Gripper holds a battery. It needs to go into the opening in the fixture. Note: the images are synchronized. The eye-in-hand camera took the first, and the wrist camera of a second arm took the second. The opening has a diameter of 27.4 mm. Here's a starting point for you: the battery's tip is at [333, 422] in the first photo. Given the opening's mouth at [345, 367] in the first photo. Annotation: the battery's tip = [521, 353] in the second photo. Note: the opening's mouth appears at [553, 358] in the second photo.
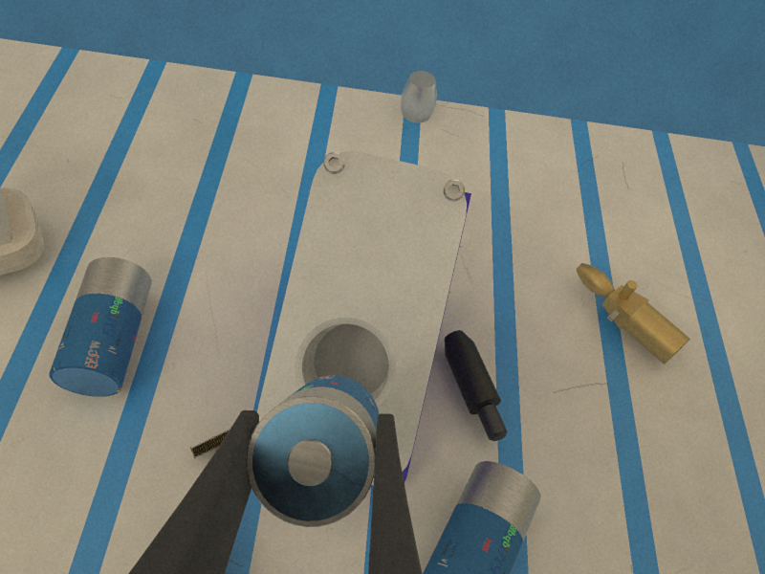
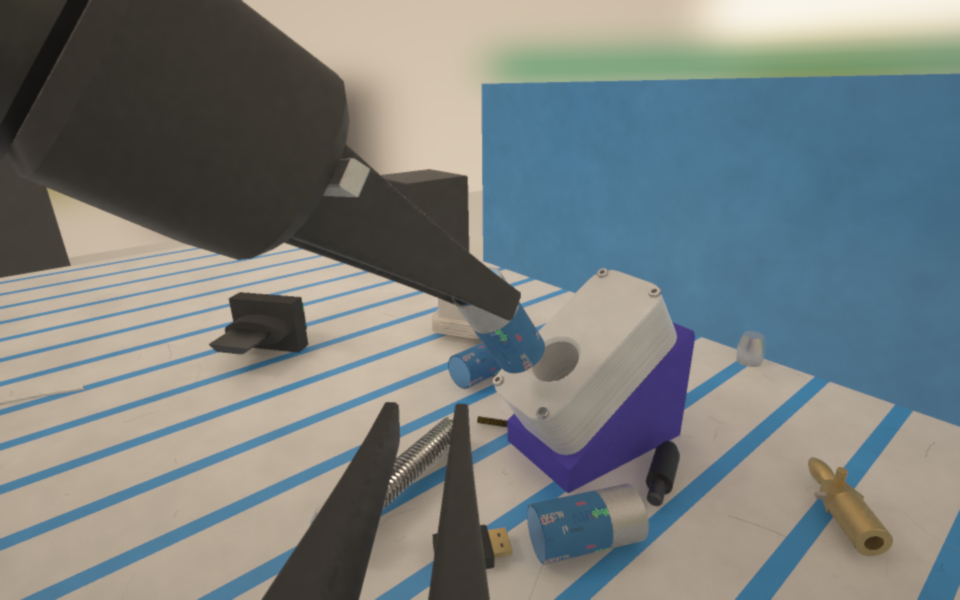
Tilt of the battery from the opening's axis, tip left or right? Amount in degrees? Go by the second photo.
0 deg

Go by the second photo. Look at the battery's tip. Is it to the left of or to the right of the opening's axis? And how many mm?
12.4 mm left

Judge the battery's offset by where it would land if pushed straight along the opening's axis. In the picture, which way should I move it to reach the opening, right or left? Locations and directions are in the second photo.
right
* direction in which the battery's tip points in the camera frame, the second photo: [0.46, 0.67, 0.58]
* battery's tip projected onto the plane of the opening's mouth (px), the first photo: [339, 411]
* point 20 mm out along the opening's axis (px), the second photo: [539, 335]
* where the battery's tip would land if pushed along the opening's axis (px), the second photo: [538, 377]
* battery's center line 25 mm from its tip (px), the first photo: [323, 438]
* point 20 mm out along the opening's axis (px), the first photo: [339, 373]
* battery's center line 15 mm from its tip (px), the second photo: [509, 334]

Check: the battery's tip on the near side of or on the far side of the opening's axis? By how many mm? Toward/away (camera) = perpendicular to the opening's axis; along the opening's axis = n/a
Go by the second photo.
5.5 mm to the near side

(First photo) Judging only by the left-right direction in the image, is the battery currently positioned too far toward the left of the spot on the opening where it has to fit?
Yes

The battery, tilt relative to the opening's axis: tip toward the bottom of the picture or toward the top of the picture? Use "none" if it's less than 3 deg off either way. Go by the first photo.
none
